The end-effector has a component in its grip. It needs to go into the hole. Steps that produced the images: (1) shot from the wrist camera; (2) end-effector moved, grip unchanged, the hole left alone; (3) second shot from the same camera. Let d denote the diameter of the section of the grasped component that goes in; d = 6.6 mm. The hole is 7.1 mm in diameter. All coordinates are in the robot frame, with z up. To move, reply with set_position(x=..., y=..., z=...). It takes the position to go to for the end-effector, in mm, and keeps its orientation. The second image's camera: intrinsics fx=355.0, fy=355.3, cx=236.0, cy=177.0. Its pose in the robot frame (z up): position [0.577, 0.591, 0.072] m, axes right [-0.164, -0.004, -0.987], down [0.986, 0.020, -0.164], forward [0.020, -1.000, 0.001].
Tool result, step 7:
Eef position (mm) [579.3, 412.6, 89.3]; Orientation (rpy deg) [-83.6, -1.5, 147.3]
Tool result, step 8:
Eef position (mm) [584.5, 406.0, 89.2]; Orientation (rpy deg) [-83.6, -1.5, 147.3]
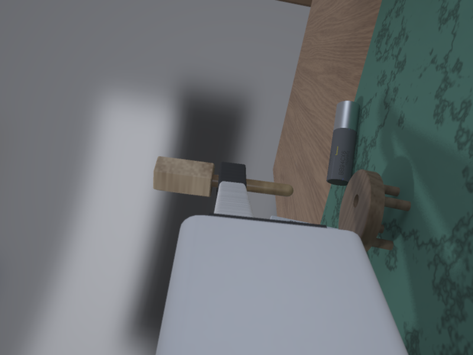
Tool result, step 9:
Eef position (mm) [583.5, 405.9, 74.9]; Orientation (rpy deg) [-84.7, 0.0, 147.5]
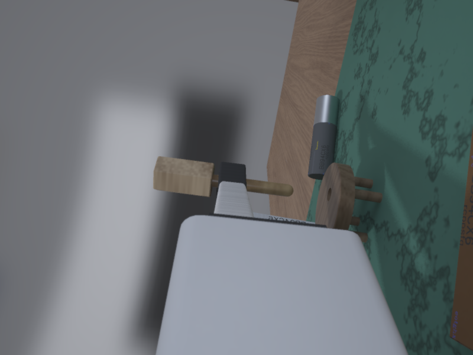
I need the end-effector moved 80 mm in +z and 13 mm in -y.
set_position(x=583.5, y=392.9, z=154.9)

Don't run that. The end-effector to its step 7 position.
set_position(x=579.3, y=412.6, z=89.3)
